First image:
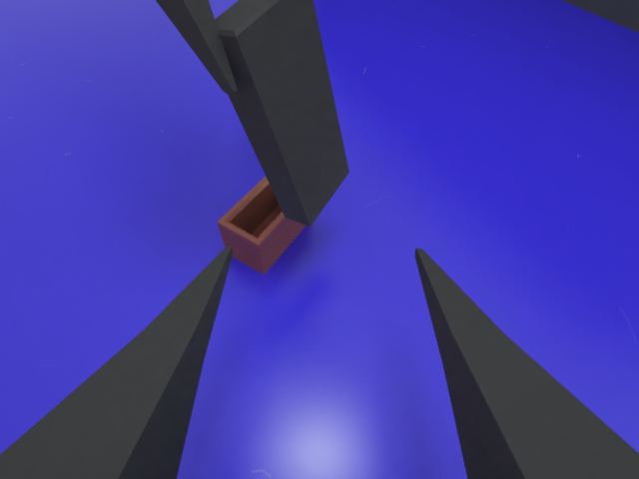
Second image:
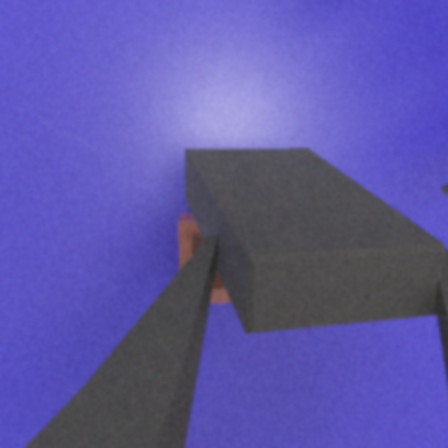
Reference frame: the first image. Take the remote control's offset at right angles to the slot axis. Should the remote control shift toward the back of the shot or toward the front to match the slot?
Toward the back

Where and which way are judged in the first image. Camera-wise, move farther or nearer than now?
Farther

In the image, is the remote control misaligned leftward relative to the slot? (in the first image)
No

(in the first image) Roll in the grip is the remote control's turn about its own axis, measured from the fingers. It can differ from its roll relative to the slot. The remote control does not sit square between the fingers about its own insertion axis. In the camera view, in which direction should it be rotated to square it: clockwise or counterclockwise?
Counterclockwise

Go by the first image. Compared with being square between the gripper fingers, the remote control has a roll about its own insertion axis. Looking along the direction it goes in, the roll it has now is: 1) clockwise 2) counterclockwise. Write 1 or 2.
1

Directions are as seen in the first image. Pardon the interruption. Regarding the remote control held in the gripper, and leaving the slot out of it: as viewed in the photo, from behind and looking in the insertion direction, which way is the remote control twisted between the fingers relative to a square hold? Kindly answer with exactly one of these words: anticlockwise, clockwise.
clockwise

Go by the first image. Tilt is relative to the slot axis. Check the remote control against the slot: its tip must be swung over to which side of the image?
Left

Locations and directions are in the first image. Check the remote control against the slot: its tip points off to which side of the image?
Right
